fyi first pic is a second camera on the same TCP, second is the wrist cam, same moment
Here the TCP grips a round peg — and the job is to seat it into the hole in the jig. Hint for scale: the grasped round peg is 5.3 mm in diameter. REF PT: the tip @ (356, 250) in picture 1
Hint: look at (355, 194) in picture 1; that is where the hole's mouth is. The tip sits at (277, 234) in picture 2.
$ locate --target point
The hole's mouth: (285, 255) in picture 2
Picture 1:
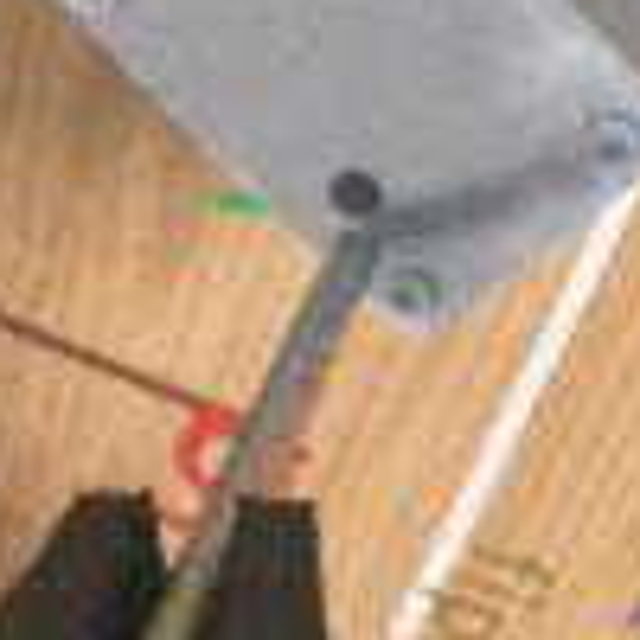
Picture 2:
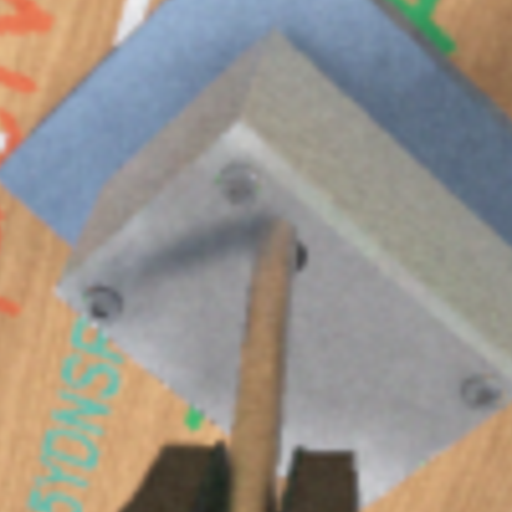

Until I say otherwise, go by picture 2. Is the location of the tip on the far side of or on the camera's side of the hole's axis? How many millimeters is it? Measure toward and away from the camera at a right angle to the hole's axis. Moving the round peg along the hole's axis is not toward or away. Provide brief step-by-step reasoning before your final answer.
Picture 2: tip at (277, 234), hole at (285, 255)
Picture 1: tip at (356, 250), hole at (355, 194)
Let g be the gap along the axis, d the offset away from picture 2's camera, and s the offset to the right in picture 2
s ≈ -1.7 mm
In picture 2 it looks -2.4 mm out along the axis: 0.54 g + 0.84 d + 0.01 s = -2.4
In picture 1 it looks 5.4 mm out along the axis: 0.52 g - 0.85 d + 0.06 s = 5.4
Solving: g = 2.9 mm, d = -4.7 mm
Final answer: Camera's side, 4.7 mm
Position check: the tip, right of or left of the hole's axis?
Left
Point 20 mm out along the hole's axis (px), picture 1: (317, 300)
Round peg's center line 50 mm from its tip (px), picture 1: (205, 573)
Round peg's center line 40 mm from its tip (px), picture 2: (256, 432)
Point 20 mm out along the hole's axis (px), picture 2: (266, 343)
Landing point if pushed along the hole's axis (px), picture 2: (280, 222)
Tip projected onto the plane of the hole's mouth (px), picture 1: (361, 236)
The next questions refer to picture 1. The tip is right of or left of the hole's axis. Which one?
Right
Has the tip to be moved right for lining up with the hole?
No
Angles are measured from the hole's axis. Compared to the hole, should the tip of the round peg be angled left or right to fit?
Left.
